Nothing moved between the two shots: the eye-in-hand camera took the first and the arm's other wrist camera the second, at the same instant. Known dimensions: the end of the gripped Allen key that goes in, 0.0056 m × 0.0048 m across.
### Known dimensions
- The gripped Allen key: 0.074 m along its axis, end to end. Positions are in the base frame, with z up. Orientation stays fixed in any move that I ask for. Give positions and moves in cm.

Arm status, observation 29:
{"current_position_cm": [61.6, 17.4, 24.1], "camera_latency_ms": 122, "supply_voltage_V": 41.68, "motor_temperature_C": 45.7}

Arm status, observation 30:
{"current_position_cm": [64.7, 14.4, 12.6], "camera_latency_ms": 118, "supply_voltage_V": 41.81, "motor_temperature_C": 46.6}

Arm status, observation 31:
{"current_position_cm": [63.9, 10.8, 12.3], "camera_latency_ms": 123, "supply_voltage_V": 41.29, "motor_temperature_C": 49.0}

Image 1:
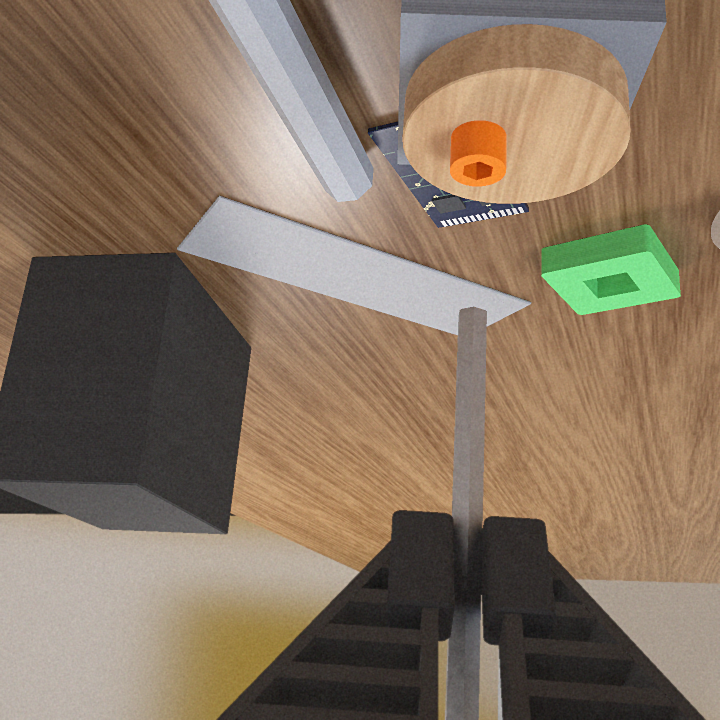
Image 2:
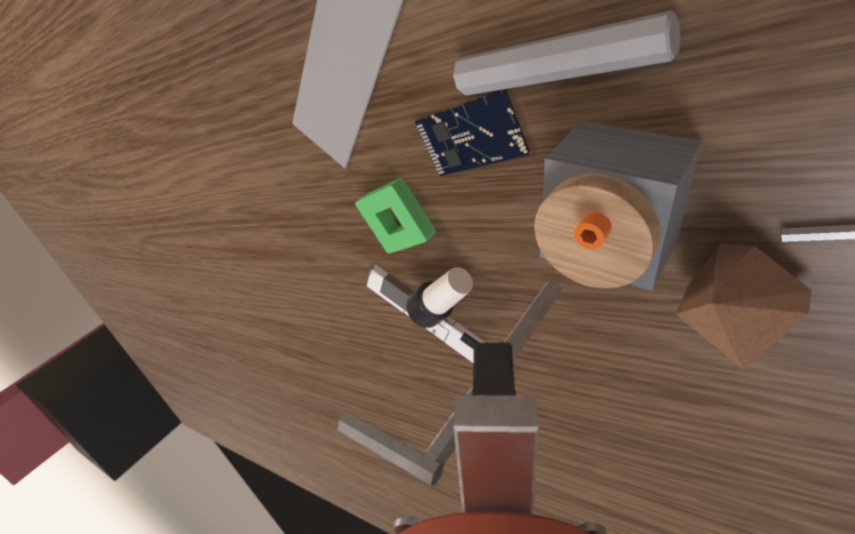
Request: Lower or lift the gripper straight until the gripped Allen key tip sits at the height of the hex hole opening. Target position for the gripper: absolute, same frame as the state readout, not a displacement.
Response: [63.9, 10.8, 9.3]
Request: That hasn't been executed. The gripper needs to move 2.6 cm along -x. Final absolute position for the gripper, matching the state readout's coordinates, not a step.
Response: [61.3, 10.8, 12.3]
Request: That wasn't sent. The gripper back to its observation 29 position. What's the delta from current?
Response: [-2.3, 6.6, 11.8]
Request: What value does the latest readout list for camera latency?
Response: 123 ms
